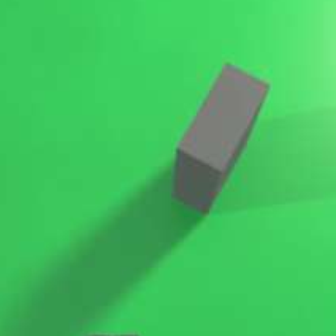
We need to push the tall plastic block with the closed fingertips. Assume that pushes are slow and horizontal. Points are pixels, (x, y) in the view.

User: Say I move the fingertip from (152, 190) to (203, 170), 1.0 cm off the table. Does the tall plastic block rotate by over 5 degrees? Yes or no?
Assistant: Yes
